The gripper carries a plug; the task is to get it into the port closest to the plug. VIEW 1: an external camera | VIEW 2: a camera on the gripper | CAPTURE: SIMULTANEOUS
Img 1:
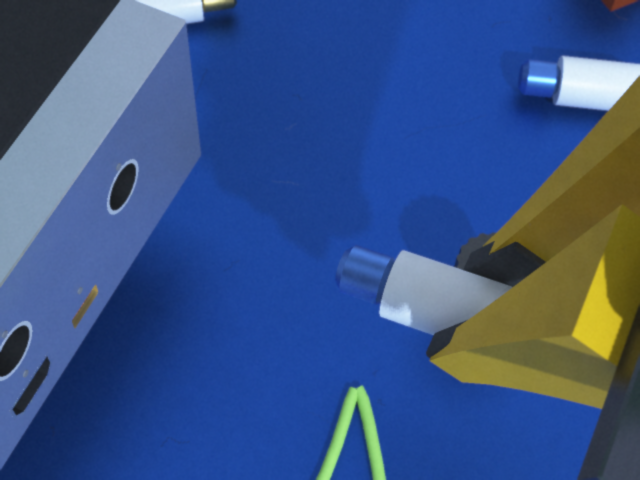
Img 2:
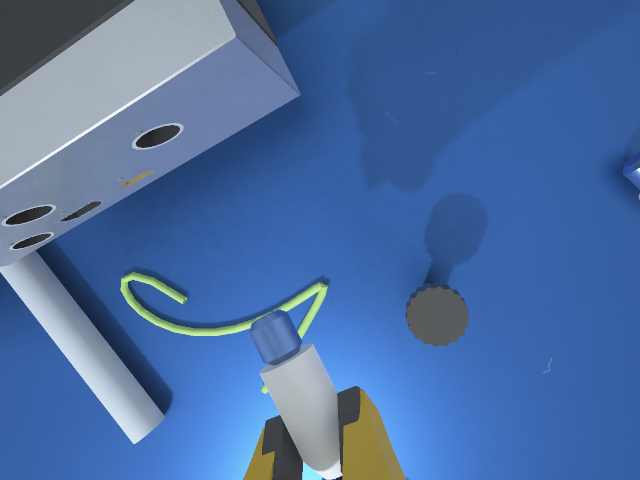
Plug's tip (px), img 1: (342, 266)
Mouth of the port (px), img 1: (122, 186)
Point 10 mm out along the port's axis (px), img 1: (155, 200)
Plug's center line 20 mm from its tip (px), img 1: (414, 291)
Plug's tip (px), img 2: (265, 316)
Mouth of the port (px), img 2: (158, 136)
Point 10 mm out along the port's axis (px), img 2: (173, 166)
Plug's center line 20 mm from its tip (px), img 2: (295, 375)
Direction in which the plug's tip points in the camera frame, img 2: [-0.46, -0.89, 0.06]
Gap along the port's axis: 62.7 mm
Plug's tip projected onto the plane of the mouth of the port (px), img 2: (171, 130)
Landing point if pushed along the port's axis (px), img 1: (131, 177)

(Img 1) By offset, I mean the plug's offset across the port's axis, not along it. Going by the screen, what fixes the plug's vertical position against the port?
Bring it lower

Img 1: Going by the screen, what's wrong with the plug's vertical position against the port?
It's high

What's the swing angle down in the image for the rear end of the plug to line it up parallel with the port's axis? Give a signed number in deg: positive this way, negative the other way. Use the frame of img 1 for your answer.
+4

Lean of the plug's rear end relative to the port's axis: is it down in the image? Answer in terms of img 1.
No

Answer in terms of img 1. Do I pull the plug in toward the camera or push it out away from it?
Pull it in toward the camera, 2.8 mm.

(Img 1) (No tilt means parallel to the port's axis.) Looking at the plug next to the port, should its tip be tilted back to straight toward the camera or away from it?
Its tip should be tilted back toward the camera.
